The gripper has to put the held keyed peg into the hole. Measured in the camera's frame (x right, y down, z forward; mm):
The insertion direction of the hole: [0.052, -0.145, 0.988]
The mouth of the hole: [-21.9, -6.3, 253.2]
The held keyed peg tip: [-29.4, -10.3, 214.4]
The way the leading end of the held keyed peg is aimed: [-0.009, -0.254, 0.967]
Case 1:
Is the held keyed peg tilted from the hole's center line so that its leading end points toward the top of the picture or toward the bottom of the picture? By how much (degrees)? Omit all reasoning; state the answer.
up, 6°
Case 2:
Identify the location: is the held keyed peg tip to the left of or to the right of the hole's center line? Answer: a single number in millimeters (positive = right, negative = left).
-5.6
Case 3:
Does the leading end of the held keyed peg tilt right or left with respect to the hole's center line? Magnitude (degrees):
left, 3°
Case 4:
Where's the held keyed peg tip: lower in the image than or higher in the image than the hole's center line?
higher
